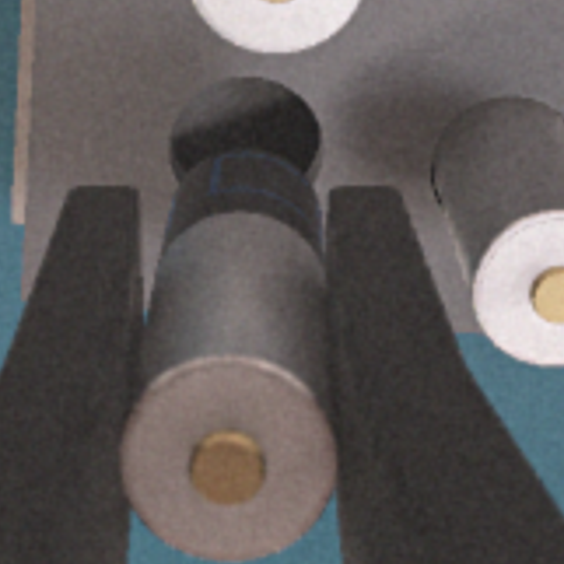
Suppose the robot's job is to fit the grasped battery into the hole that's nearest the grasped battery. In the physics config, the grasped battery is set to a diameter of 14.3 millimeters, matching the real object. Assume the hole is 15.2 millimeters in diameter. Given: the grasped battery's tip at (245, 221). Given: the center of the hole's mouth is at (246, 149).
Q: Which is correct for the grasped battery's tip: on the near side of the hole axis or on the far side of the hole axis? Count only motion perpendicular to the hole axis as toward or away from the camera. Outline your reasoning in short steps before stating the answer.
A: Tip at (245, 221), hole at (246, 149)
Gap along the axis ≈ 9.7 mm
Pushed straight in, it lands at (244, 181)
Its miss has a component of 31.5 px to the far side
Scale that way ≈ 9.51 px/mm
Offset = 31.5 / 9.51 = 3.3 mm
=> far side
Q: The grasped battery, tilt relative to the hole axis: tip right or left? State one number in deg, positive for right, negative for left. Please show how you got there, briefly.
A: Tip at (245, 221)
50 mm back along its center line: (227, 463)
If it were straight, that would be at (253, 531)
The difference has a component of 23.7 px left
At about 15.47 px/mm, that's 23.7 / 15.47 = 1.5 mm
Its tail end leans asin(1.5 / 50) = 2° that way, so its tip points right
=> 2
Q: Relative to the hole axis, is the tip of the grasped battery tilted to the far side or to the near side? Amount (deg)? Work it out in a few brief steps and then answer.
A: If it were straight, the grasped battery would be seen about 24° from end-on
It's seen about 18° from end-on
Its tail end leans 24 - 18 = 6° to the near side, so its tip points to the far side
=> far side, 6°
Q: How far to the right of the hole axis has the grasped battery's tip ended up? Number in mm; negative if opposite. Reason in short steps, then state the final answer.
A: Tip at (245, 221), hole at (246, 149)
Gap along the axis ≈ 9.7 mm
Pushed straight in, it lands at (244, 181)
Its miss has a component of 2.7 px left
Scale that way ≈ 10.2 px/mm
Offset = 2.7 / 10.2 = 0.3 mm
=> -0.3
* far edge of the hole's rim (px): (248, 221)
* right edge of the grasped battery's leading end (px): (322, 219)
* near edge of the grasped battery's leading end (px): (243, 147)
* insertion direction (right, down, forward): [0.00, -0.29, 0.96]
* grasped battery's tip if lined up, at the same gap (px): (247, 188)
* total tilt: 6°
